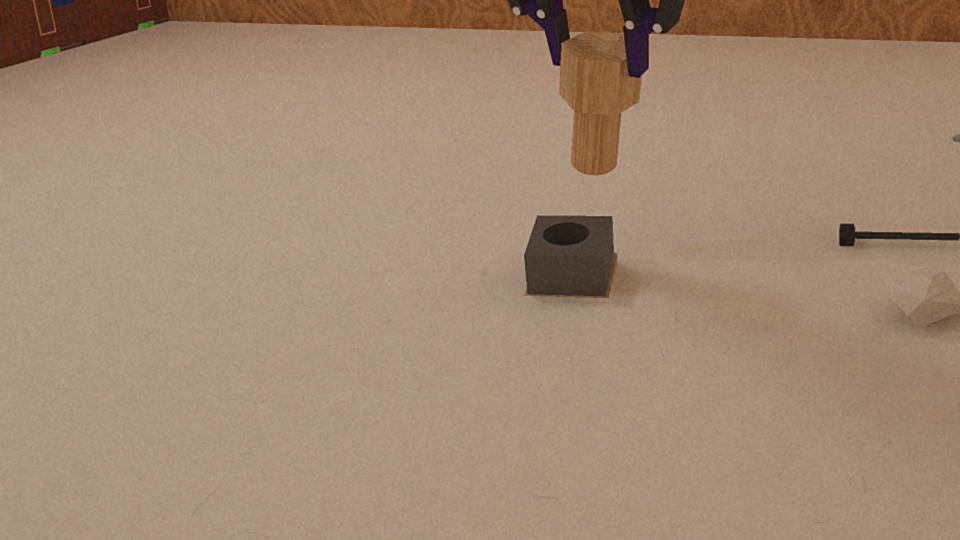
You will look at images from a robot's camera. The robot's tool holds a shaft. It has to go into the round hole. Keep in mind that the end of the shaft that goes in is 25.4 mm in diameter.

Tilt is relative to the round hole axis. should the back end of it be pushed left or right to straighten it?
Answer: left
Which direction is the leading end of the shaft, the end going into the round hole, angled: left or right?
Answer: left
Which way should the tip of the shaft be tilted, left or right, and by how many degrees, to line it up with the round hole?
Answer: Right, 6 degrees
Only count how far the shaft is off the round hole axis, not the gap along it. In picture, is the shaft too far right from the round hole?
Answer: Yes
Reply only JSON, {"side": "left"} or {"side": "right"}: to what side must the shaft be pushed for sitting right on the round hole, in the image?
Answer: {"side": "left"}
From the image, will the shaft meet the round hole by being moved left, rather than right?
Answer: Yes
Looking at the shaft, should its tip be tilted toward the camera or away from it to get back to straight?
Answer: toward
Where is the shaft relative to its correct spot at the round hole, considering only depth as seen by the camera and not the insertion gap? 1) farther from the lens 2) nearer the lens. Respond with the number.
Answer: 1
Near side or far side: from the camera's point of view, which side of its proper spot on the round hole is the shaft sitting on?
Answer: Far side
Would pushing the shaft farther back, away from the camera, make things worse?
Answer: Yes
